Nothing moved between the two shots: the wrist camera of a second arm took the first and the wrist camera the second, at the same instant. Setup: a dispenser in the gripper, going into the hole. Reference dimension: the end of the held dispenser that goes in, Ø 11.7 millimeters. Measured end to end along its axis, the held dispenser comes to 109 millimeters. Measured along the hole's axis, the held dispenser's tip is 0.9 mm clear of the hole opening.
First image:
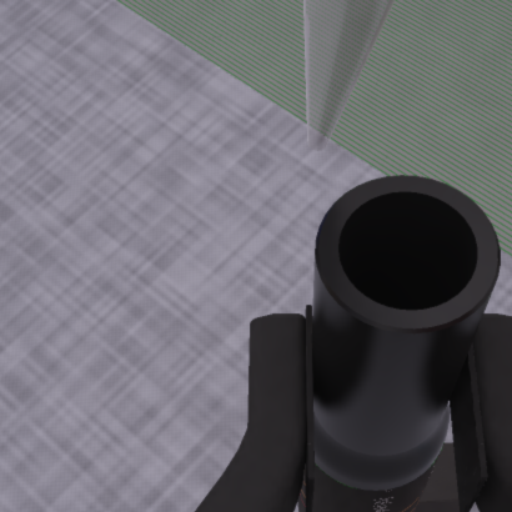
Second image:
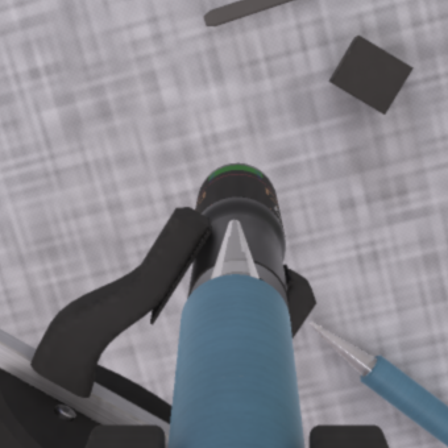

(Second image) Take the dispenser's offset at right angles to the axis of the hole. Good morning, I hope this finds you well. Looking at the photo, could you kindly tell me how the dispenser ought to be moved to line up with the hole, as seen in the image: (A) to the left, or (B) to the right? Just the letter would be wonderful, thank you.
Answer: B
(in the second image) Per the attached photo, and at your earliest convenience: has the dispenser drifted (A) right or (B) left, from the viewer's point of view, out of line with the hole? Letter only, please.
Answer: B
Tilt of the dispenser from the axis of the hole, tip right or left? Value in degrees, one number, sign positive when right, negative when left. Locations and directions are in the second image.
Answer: 0
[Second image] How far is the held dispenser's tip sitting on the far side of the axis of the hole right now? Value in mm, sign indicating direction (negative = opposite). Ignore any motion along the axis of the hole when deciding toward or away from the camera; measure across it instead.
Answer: -17.5
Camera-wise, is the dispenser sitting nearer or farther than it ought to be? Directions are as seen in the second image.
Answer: nearer
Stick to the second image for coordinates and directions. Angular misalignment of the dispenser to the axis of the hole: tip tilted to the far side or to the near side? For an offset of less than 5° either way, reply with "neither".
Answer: near side
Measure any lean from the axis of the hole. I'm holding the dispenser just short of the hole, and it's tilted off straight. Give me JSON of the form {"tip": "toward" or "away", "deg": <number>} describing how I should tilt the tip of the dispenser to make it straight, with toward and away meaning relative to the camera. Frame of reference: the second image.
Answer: {"tip": "away", "deg": 9}
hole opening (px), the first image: (407, 249)
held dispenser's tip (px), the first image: (317, 142)
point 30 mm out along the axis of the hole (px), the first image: (448, 53)
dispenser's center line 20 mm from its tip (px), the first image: (340, 32)
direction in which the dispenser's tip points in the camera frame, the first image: [-0.08, 0.29, 0.95]
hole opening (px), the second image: (238, 308)
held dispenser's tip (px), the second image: (234, 225)
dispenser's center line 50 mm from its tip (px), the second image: (235, 354)
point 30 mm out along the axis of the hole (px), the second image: (238, 363)
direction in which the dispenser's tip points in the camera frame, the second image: [-0.01, -0.46, 0.89]
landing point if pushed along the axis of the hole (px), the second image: (234, 224)
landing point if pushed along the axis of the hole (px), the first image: (317, 146)
